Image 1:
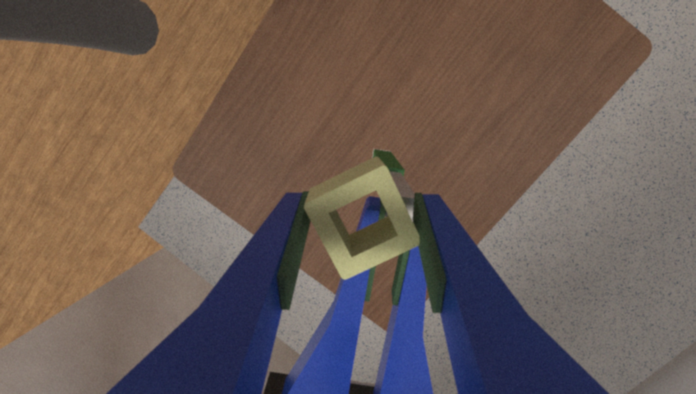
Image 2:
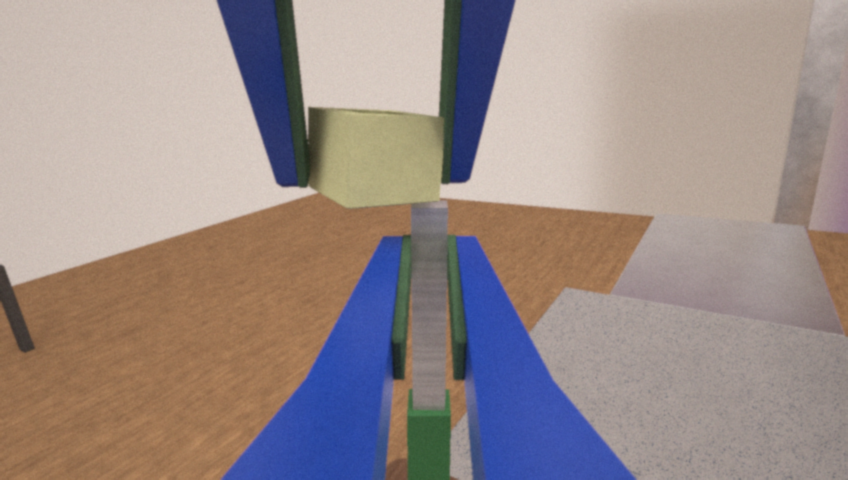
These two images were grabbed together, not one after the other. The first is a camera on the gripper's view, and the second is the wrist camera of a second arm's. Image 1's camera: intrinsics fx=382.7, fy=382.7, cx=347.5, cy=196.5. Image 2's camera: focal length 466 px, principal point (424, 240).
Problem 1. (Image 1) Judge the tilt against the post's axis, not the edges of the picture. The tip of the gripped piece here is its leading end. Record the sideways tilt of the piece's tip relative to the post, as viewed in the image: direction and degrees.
Left, 4°
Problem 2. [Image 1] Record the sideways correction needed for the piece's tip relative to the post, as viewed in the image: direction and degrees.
Right, 4°
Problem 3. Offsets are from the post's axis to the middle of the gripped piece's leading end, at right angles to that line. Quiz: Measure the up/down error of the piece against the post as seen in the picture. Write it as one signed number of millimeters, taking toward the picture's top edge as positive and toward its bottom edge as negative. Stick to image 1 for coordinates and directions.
+1.7 mm
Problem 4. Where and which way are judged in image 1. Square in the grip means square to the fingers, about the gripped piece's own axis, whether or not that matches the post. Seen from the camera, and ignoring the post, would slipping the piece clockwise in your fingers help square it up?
Yes
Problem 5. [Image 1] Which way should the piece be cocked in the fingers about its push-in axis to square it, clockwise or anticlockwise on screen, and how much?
clockwise, 26°
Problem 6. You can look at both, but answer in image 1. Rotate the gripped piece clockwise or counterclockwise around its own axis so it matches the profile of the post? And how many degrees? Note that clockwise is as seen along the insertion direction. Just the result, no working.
clockwise, 34 degrees
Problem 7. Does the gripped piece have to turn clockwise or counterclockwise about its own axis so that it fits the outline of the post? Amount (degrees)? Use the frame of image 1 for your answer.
clockwise, 34 degrees
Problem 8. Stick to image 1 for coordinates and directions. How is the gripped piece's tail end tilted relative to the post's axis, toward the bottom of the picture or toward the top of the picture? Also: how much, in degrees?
down, 1 degree
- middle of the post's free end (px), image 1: (402, 210)
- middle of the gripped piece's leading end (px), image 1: (359, 206)
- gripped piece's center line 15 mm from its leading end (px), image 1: (362, 220)
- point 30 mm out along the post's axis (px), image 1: (415, 241)
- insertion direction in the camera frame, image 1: [0.04, -0.21, 0.98]
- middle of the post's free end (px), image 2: (429, 204)
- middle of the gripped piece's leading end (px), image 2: (372, 194)
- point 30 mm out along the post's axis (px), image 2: (429, 69)
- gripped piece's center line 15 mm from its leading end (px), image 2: (374, 129)
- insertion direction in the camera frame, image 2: [0.00, 0.96, 0.29]
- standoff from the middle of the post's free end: 2.4 mm
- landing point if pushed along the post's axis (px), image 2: (372, 204)
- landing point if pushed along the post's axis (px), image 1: (359, 204)
